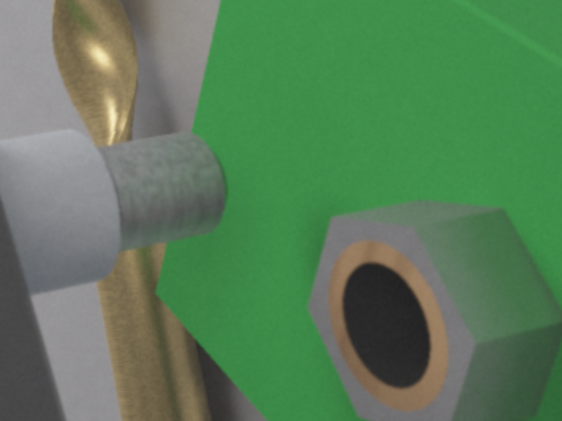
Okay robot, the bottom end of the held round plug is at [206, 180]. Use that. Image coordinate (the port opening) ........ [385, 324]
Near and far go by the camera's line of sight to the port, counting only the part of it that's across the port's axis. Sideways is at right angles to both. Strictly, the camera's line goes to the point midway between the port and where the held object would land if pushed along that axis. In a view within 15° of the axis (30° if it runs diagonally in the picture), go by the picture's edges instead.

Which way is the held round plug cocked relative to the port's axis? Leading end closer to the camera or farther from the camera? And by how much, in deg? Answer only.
Closer, 2 deg
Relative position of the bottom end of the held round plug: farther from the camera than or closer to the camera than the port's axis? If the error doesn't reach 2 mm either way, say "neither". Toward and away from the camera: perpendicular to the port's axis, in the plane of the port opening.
Farther
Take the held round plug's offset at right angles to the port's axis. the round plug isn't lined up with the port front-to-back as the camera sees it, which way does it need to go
forward, toward the camera
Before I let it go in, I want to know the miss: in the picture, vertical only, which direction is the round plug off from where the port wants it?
Up
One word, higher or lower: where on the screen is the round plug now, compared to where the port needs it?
higher
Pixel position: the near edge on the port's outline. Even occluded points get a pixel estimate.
[427, 319]
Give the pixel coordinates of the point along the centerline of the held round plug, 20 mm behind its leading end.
[22, 215]
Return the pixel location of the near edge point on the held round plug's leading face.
[225, 174]
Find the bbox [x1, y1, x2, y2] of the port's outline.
[342, 261, 431, 388]
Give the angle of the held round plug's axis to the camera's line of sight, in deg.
56 deg
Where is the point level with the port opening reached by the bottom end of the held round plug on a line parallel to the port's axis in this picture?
[208, 179]
